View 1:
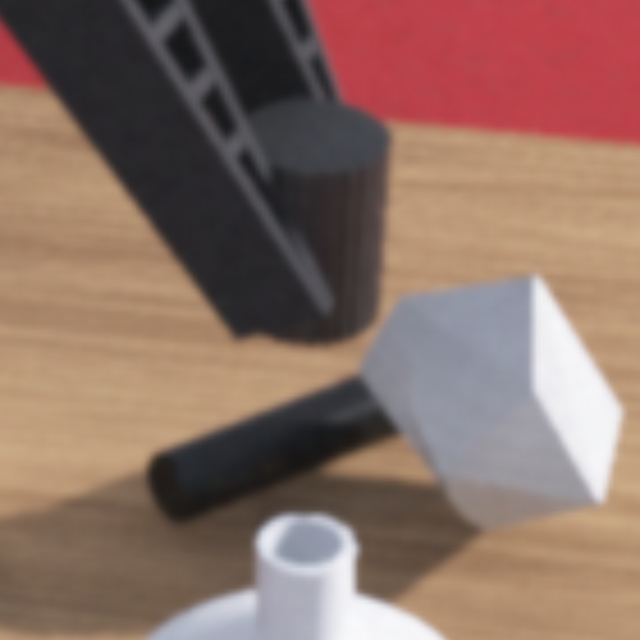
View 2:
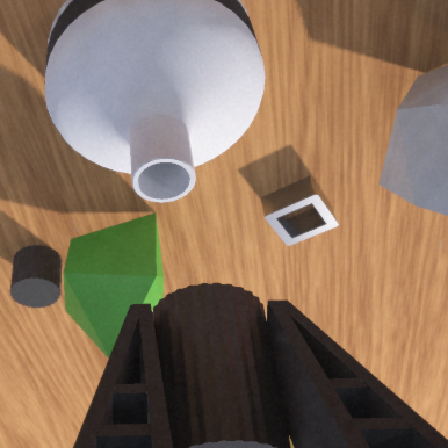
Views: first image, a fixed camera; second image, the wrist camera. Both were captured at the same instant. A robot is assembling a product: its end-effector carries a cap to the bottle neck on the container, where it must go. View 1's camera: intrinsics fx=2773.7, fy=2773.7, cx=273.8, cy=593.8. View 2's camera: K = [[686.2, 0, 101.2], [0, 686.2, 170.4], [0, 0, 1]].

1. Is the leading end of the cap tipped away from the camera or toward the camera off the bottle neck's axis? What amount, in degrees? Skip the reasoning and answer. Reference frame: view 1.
1° away

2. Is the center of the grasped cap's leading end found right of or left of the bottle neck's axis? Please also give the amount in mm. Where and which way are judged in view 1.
1.2 mm left

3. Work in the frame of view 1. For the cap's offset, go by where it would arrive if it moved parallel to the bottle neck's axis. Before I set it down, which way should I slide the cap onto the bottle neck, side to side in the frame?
Right

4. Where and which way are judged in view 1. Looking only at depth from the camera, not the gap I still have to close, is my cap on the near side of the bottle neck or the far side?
It's on the far side.

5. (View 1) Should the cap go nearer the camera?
Yes

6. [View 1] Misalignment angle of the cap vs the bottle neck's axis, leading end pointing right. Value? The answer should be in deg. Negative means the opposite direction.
0
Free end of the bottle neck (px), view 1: [305, 542]
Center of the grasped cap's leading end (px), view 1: [307, 306]
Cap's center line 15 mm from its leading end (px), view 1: [312, 217]
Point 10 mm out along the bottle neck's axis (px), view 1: [307, 489]
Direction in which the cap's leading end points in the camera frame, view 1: [-0.03, 0.78, 0.63]
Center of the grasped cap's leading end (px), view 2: [207, 316]
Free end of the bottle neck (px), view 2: [163, 181]
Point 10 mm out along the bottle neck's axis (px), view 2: [167, 213]
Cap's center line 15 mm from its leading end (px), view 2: [216, 391]
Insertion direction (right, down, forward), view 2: [-0.01, -0.70, 0.72]
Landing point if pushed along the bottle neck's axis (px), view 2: [186, 171]
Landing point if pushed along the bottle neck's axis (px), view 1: [298, 520]
